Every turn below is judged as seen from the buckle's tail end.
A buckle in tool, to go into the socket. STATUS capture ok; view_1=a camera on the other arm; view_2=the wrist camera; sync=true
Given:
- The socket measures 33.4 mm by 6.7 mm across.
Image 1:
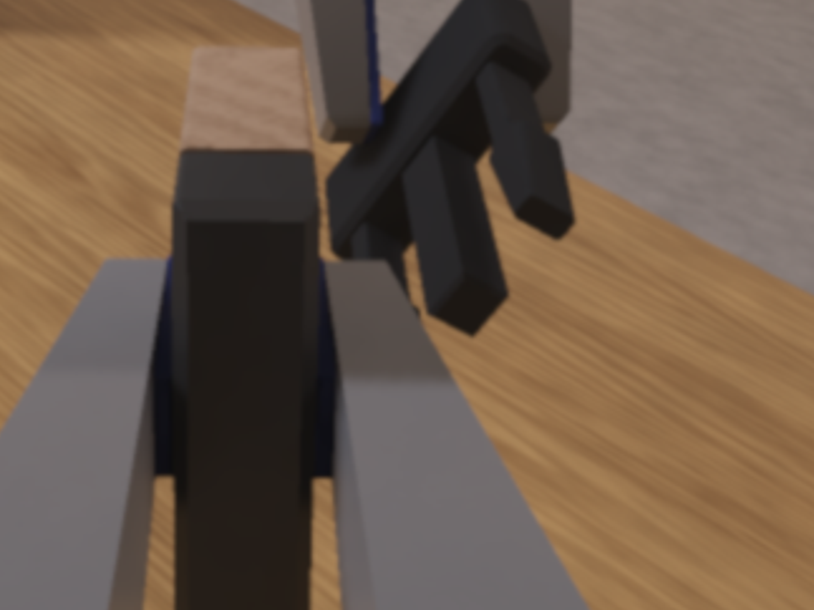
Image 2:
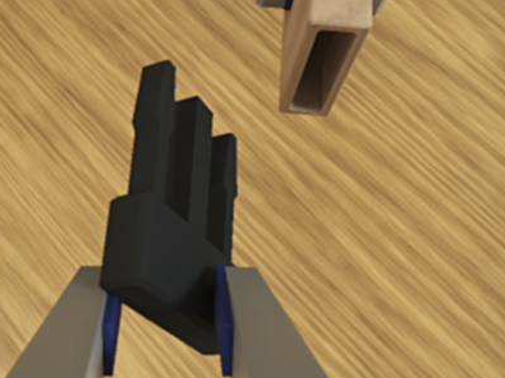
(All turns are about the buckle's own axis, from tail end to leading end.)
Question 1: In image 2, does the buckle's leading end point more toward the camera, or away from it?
away

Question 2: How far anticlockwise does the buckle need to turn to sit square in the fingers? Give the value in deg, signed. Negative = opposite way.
-30

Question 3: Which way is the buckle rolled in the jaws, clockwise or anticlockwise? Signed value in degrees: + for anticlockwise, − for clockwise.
30
